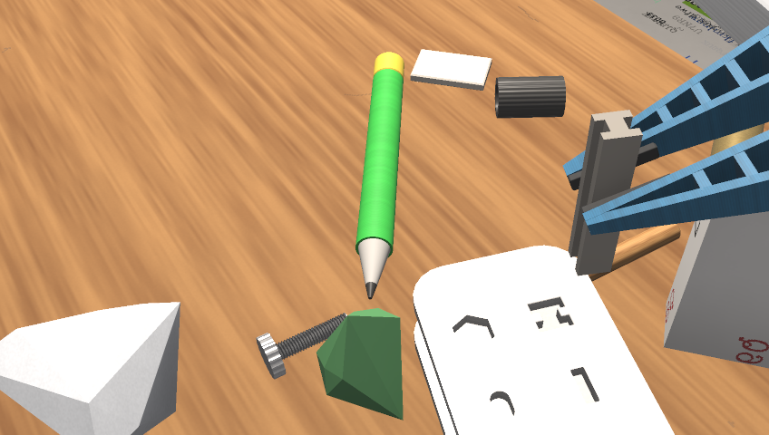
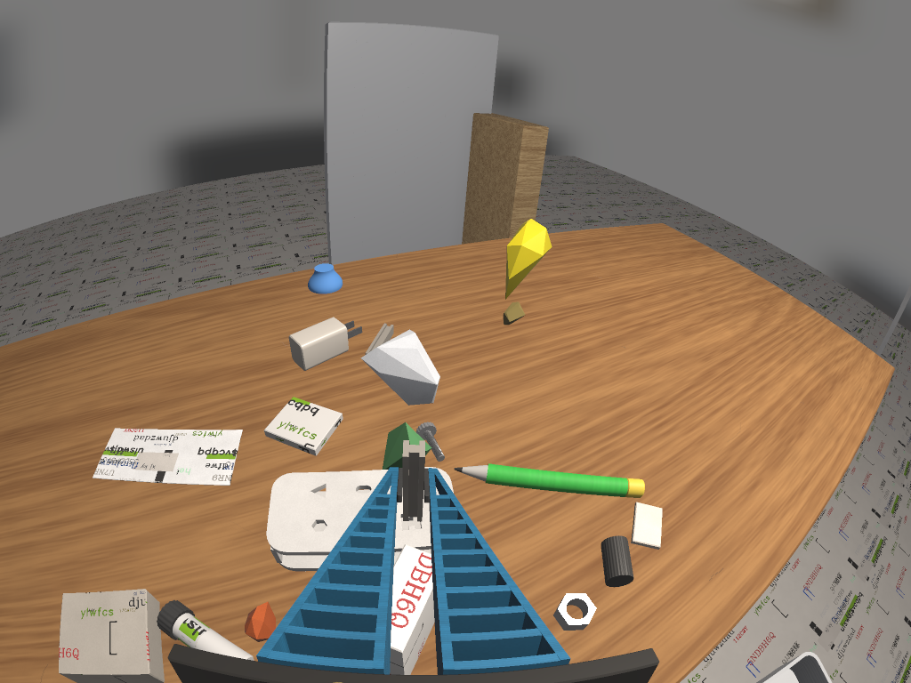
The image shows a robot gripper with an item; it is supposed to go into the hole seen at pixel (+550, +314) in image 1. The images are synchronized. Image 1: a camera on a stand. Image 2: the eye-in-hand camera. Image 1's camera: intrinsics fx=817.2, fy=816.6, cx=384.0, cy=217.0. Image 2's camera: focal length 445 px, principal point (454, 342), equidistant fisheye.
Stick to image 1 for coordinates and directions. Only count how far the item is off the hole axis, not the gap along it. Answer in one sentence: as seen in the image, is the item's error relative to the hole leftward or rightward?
Its error is rightward.
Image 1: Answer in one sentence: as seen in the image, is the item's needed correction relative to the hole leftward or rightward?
Its needed correction is leftward.
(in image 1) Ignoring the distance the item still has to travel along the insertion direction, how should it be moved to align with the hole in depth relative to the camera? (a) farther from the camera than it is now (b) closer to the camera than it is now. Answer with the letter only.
b
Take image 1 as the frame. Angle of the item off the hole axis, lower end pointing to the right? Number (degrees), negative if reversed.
0.6
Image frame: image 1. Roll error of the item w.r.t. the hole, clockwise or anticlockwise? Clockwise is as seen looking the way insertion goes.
clockwise
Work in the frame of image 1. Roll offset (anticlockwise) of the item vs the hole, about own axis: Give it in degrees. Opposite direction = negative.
-6.4
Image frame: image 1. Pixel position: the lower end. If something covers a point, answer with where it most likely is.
(589, 261)
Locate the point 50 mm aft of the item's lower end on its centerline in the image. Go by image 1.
(616, 124)
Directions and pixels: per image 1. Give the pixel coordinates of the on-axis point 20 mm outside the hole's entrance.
(558, 271)
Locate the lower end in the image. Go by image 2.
(412, 513)
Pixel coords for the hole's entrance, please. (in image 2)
(411, 521)
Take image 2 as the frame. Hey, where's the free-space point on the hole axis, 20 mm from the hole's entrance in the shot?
(411, 501)
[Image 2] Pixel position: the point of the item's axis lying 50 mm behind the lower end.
(414, 448)
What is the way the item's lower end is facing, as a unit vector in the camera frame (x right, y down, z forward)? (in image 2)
[-0.08, 0.82, 0.56]
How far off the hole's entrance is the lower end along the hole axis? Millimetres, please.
22 mm
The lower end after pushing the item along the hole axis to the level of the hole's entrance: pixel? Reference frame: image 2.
(412, 535)
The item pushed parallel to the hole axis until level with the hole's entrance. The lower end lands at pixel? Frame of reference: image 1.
(578, 307)
